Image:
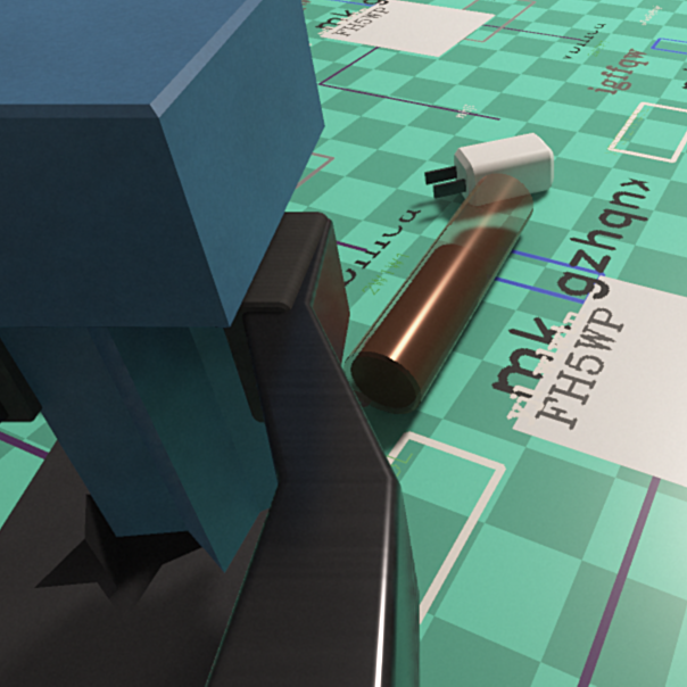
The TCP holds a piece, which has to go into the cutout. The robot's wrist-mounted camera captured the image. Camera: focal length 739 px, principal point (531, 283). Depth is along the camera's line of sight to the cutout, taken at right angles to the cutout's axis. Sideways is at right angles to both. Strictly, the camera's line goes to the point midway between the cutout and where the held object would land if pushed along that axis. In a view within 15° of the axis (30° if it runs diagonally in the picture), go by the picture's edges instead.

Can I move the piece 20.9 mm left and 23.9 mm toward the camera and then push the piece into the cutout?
Not yet. That move goes the wrong way. Move the piece 20.9 mm left and 23.9 mm away from the camera. Then push it straight in.
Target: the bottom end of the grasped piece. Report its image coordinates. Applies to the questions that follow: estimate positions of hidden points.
(224, 483)
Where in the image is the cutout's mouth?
(133, 538)
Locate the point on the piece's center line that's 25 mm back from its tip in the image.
(191, 403)
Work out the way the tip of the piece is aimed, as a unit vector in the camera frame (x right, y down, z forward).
[0.00, 0.78, 0.62]
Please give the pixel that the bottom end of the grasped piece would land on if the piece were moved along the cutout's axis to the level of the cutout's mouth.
(256, 558)
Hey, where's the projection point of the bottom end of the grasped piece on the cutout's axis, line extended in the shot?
(89, 463)
